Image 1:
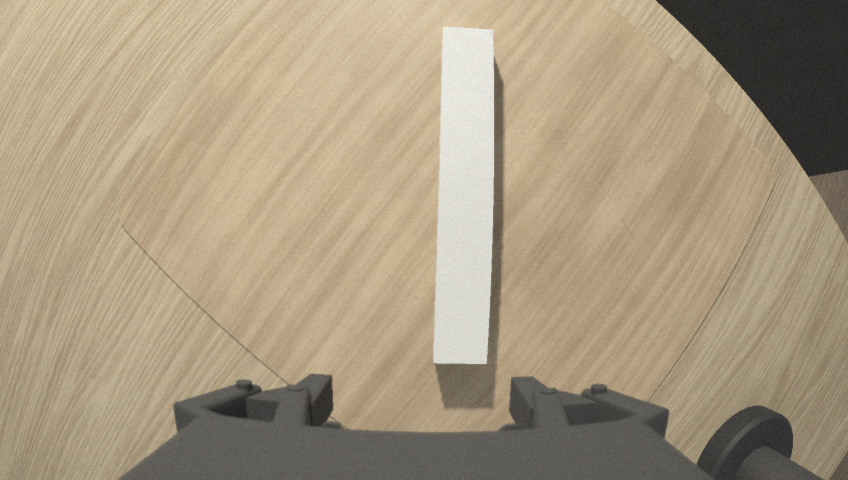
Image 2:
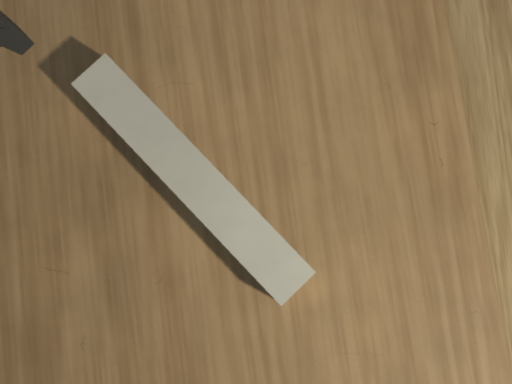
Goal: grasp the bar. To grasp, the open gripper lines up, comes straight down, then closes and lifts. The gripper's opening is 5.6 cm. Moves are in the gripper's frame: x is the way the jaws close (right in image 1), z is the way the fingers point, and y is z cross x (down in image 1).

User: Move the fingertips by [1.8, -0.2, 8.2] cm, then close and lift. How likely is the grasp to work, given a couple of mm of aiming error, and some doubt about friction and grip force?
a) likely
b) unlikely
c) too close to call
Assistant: c
